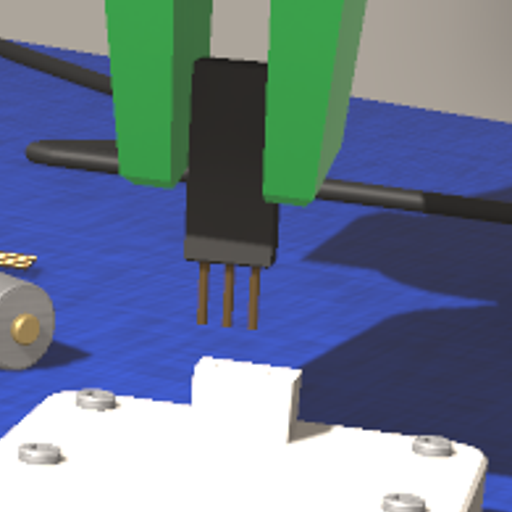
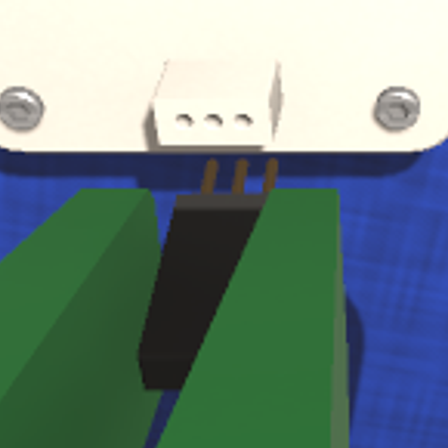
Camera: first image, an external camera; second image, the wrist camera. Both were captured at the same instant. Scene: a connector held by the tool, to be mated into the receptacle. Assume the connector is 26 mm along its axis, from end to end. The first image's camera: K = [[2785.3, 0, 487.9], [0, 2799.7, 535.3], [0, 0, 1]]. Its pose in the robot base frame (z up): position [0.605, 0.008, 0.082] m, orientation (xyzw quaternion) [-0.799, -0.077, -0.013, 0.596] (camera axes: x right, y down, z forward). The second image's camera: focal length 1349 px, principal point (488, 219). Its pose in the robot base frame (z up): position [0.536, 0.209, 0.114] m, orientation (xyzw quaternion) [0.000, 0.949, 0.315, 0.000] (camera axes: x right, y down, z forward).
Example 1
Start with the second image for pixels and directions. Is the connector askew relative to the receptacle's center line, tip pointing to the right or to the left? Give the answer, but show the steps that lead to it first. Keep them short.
Tip at (242, 163)
10 mm back along its center line: (228, 235)
If it were straight, that would be at (224, 235)
The difference has a component of 4.6 px to the right
At about 12.85 px/mm, that's 4.6 / 12.85 = 0.4 mm
Its rear end leans asin(0.4 / 10) = 2° that way, so its tip points to the left
Answer: left
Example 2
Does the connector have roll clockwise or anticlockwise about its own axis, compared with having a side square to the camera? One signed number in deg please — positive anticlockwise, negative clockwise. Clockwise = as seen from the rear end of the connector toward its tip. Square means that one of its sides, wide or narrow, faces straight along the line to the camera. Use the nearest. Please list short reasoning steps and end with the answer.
Across its tip, its midline runs from (207, 164) to (278, 163)
Square to the camera, that would run from (207, 156) to (277, 170)
So it's rolled about 15° anticlockwise
Answer: 15
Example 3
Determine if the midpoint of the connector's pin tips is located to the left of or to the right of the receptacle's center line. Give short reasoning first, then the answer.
Tip at (242, 163), receptacle at (213, 122)
Gap along the axis ≈ 3.5 mm
Pushed straight in, it lands at (248, 140)
Its miss has a component of 38.8 px to the right
Scale that way ≈ 11.77 px/mm
Offset = 38.8 / 11.77 = 3.3 mm
Answer: right
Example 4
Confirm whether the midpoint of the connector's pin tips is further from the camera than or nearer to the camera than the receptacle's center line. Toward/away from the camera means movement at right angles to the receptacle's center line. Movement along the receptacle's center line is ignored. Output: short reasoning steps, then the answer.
The second image: tip at (242, 163), receptacle at (213, 122)
The first image: tip at (227, 326), receptacle at (248, 369)
Let g be the gap along the axis, d the offset away from the second image's camera, and s the offset to the right in the second image
s ≈ 3.3 mm
In the second image it looks 2.7 mm out along the axis: 0.56 g + 0.82 d - 0.02 s = 2.7
In the first image it looks 4.0 mm out along the axis: 0.97 g + 0.21 d + 0.12 s = 4.0
Solving: g = 3.5 mm, d = 1.0 mm
Answer: further
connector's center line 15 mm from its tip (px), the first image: (234, 175)
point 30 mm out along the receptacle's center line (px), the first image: (275, 63)
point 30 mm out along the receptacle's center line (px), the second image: (142, 359)
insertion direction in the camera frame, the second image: [0.00, -0.60, 0.80]
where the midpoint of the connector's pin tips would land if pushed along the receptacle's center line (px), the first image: (224, 361)
